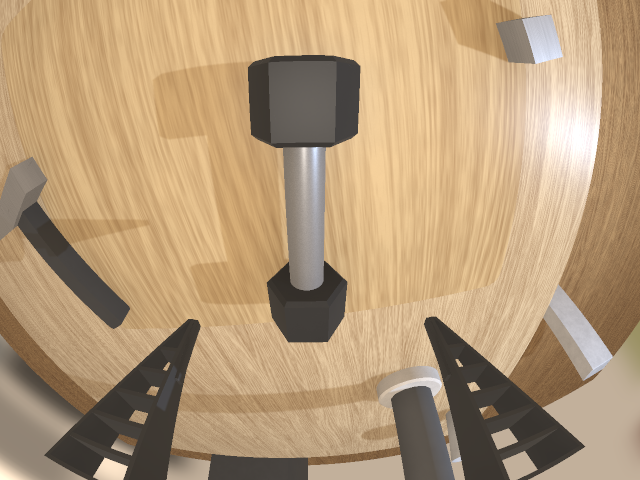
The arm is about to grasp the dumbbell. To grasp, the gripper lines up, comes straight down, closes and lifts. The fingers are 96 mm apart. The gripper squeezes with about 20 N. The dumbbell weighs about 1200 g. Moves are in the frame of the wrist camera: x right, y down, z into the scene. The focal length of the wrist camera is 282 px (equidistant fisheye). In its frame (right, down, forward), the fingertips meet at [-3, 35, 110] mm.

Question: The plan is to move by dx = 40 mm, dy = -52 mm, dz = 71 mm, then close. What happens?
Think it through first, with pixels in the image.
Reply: Open fingertips: [302, 213] and [441, 214]
Their height above the table: 20 mm
Way in: a finger hits the dumbbell at [301, 223].
Answer: A finger hits the dumbbell on the way in.

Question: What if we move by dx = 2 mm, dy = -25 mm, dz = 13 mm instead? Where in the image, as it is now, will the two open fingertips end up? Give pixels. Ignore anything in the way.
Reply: [212, 263] and [421, 261]

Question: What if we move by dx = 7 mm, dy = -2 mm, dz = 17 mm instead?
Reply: [226, 309] and [426, 306]

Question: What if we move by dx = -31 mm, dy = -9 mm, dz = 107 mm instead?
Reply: [217, 272] and [337, 272]

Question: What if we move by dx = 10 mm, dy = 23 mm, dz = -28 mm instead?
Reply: [204, 407] and [467, 395]

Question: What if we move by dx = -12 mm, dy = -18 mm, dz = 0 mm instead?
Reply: [173, 280] and [400, 280]

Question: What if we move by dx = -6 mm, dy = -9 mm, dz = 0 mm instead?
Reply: [186, 302] and [412, 301]

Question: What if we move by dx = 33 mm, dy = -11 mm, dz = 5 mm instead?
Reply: [276, 299] and [483, 290]
